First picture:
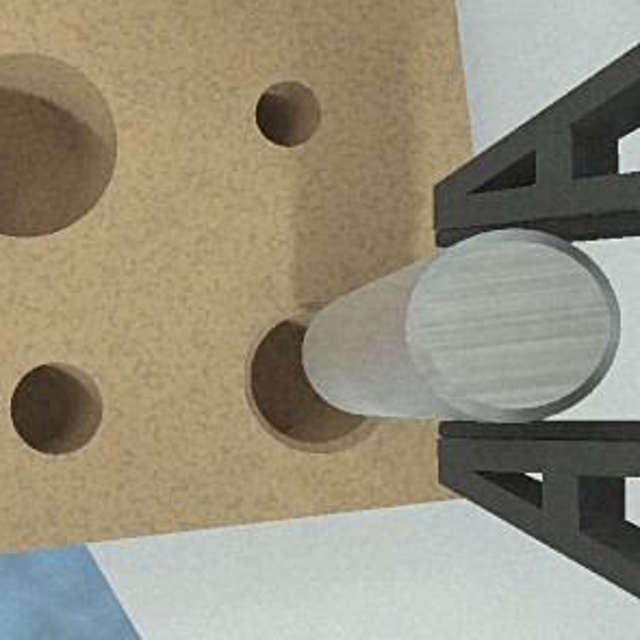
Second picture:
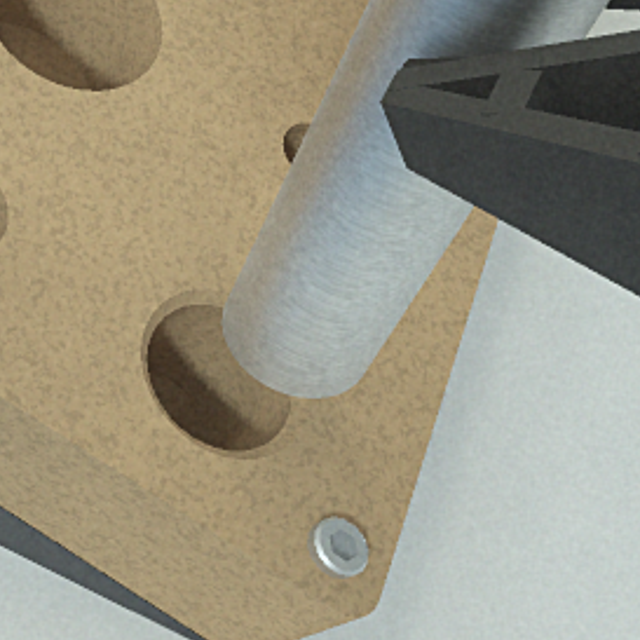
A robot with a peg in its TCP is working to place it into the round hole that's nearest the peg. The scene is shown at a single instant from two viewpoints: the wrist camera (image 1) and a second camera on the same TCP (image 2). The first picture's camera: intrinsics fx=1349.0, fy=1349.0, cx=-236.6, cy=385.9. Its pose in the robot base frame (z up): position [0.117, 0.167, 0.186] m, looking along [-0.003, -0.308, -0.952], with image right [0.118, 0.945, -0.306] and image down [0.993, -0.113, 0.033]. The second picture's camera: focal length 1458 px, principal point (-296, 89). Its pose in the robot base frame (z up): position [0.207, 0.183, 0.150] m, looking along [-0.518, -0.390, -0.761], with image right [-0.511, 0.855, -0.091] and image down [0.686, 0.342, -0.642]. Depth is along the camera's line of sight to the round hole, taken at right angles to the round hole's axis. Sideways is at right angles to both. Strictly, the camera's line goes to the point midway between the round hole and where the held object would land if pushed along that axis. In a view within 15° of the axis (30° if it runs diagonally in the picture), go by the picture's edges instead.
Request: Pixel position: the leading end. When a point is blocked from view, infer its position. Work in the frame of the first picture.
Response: (366, 353)

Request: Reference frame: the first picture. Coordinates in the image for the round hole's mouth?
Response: (319, 377)

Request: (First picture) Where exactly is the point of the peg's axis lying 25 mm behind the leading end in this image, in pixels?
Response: (414, 344)

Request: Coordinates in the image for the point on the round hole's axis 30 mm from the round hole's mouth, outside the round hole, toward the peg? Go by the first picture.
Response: (449, 374)

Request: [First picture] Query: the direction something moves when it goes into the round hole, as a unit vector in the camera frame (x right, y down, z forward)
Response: [0.00, 0.00, 1.00]

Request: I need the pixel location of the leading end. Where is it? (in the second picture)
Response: (292, 339)

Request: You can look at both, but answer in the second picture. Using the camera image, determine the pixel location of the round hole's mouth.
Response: (225, 371)

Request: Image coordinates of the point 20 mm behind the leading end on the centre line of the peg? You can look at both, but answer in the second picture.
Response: (357, 222)

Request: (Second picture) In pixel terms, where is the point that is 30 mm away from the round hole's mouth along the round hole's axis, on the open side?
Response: (395, 251)

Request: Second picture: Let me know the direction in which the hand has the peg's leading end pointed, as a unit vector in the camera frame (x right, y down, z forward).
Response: [0.02, 0.64, 0.76]

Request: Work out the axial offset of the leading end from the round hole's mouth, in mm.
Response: 7.7

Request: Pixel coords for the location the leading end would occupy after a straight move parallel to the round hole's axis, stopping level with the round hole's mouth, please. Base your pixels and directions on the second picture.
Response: (253, 366)

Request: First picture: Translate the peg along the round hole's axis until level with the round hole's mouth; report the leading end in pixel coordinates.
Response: (337, 355)

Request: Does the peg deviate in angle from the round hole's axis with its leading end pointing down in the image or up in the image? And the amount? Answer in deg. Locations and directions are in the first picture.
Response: 1° down

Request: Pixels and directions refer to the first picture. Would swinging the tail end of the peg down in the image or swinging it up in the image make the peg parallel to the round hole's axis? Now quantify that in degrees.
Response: 1° down

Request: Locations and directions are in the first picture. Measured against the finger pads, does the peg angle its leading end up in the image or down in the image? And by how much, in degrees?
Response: 1° down

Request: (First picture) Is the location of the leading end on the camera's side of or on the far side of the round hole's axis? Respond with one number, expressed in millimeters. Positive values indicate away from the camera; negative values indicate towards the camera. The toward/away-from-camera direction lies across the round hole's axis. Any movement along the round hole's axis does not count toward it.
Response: 2.2

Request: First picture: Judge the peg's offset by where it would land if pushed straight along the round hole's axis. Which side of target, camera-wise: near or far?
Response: Far.

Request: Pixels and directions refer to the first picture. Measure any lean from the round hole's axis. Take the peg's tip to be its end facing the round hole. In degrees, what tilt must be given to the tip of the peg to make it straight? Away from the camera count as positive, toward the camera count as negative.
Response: -15°

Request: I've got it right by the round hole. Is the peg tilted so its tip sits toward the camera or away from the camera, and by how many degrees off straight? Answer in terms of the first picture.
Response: Tip away from the camera, 15°
